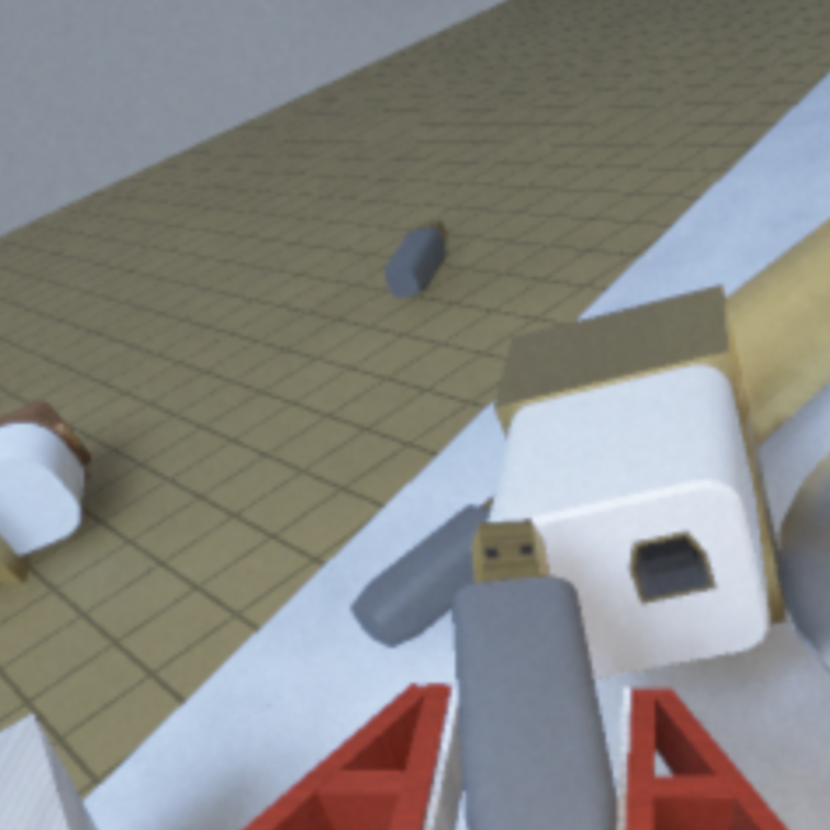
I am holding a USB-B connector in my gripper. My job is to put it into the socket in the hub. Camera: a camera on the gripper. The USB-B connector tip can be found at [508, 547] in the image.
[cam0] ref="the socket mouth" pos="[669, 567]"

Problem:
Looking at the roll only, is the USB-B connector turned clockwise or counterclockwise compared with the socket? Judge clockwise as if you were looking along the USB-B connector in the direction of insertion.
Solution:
Clockwise
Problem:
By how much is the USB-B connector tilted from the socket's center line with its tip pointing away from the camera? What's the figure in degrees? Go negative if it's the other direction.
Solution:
-1
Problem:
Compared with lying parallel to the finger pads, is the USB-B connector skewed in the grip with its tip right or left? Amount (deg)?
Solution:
Left, 11°
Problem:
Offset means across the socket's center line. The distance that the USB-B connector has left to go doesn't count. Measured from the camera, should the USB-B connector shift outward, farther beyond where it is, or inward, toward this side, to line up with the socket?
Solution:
Outward
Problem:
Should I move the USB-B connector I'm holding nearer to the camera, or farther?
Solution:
I should move it farther.
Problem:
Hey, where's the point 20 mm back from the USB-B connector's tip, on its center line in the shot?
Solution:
[524, 671]
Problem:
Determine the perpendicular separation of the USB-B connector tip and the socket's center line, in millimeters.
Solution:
19.7 mm
